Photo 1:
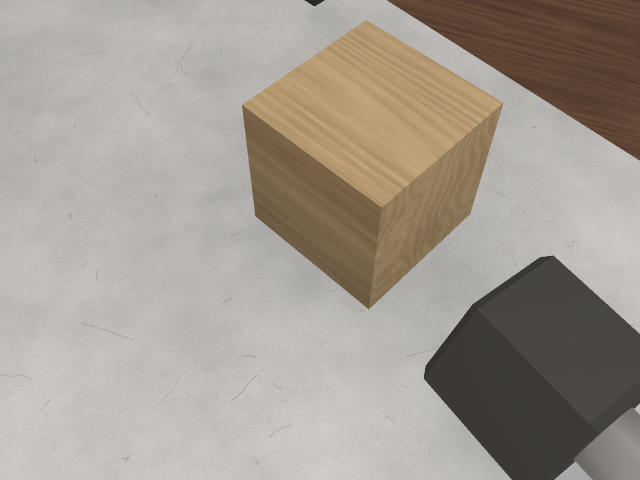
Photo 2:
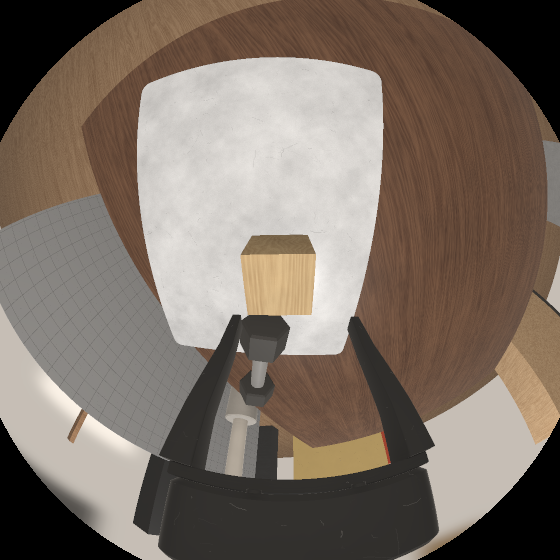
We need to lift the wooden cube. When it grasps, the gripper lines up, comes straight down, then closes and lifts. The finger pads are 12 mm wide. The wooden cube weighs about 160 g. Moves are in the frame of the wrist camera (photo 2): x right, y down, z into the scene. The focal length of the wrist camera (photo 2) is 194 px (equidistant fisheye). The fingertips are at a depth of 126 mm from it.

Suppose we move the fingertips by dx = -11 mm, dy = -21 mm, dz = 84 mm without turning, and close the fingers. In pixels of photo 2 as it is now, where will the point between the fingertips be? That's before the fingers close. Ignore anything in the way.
[279, 287]

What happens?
It's held firmly, and lifts cleanly.

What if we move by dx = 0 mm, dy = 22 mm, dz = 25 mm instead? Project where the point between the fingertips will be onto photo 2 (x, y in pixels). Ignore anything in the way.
[293, 343]

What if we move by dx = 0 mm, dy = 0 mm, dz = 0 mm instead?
[295, 323]

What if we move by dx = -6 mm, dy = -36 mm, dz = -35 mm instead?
[289, 265]

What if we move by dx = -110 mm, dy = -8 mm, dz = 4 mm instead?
[154, 306]

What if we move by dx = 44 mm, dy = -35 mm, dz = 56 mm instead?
[336, 273]

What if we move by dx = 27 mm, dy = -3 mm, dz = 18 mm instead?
[328, 313]

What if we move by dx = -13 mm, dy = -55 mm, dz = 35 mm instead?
[277, 249]

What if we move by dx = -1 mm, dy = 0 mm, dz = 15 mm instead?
[293, 319]
